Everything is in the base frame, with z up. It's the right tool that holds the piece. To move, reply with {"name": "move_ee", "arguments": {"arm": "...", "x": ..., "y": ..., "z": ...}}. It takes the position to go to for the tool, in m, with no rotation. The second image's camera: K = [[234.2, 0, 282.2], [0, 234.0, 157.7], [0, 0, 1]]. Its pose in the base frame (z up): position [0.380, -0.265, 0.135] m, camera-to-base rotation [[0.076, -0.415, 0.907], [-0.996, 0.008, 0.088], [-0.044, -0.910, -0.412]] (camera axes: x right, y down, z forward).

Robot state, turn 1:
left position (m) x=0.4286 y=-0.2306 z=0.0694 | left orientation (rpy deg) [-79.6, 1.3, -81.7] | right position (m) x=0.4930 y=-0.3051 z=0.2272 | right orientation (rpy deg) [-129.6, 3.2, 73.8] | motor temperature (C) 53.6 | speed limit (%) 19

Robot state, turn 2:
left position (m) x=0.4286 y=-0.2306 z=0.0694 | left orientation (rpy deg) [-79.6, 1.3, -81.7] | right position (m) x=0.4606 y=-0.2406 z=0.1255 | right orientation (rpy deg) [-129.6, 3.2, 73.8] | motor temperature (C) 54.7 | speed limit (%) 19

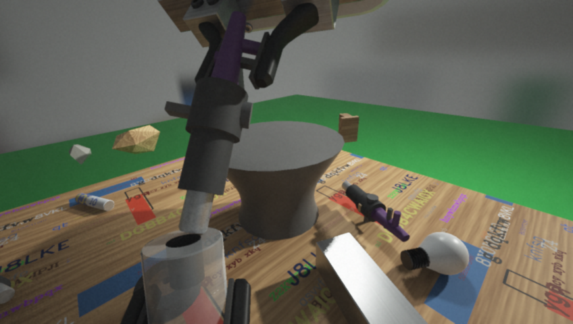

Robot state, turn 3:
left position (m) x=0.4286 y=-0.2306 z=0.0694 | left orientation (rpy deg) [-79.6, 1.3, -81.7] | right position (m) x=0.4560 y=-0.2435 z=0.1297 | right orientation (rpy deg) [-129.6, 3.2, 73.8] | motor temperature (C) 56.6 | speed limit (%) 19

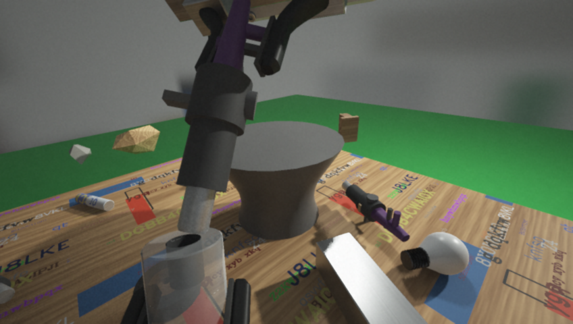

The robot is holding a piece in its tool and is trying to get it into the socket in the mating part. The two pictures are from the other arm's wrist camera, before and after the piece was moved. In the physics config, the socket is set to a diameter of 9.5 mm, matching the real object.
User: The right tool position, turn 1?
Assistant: x=0.4930 y=-0.3051 z=0.2272

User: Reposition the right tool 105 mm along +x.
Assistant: {"name": "move_ee", "arguments": {"arm": "right", "x": 0.5610, "y": -0.2435, "z": 0.1297}}
